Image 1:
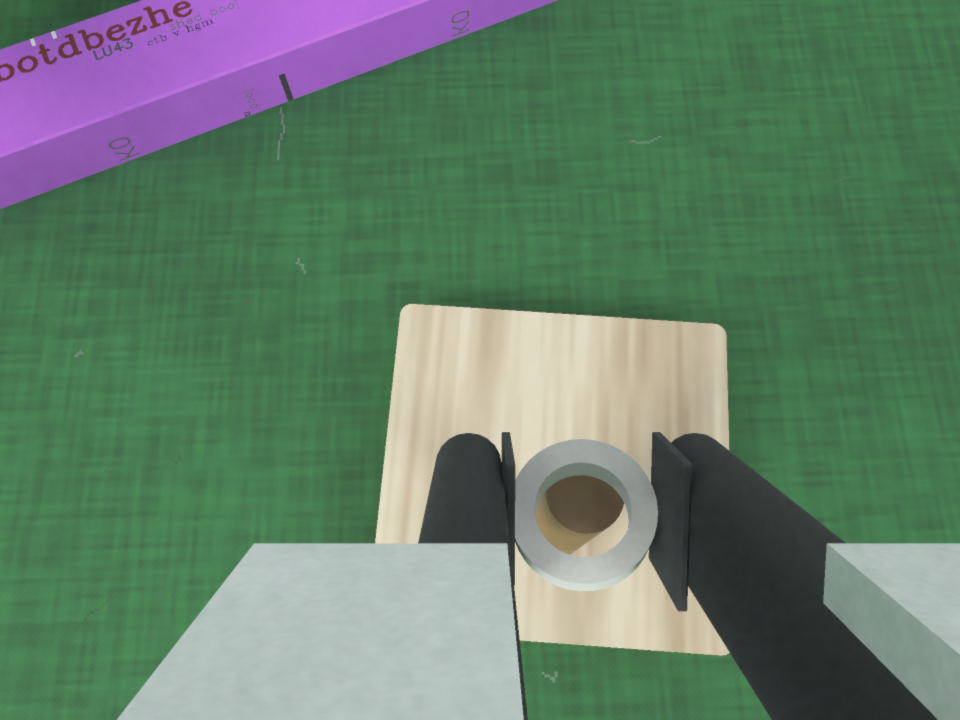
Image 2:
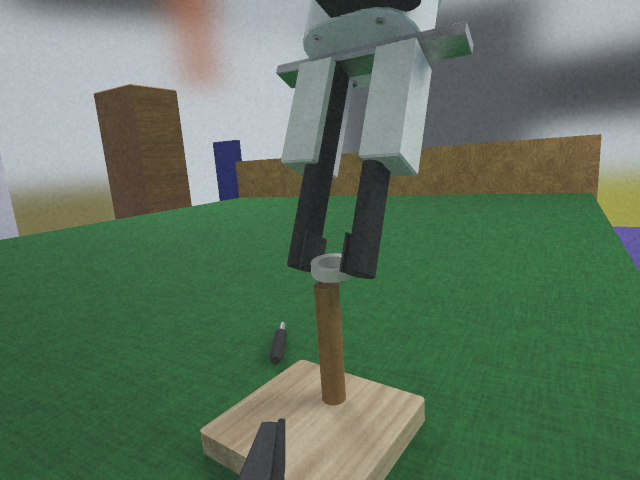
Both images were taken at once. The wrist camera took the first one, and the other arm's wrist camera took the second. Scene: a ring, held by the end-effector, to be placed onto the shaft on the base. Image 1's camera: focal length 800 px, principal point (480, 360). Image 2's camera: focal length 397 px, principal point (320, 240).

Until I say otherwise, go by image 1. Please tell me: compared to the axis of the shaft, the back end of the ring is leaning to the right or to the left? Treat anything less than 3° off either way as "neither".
Left

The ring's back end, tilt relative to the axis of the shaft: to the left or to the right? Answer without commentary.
Left

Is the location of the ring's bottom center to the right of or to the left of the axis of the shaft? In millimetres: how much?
Left, 1.3 mm

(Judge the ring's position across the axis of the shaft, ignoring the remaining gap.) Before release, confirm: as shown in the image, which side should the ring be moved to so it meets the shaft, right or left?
Right

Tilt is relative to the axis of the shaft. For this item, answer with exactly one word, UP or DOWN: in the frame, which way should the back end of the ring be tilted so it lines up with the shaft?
DOWN

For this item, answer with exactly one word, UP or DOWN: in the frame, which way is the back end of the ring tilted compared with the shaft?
UP

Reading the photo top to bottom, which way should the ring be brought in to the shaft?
Toward the top
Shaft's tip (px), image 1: (585, 493)
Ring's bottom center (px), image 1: (581, 519)
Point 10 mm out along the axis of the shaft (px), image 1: (594, 482)
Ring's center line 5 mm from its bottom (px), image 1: (582, 509)
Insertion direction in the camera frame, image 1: [0.00, 0.31, 0.95]
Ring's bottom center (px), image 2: (332, 273)
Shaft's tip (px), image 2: (326, 284)
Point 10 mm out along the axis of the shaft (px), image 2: (324, 264)
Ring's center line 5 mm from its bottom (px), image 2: (332, 263)
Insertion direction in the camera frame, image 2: [0.07, 0.98, 0.20]
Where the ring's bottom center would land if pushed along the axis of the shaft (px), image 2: (333, 282)
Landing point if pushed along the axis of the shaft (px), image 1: (578, 523)
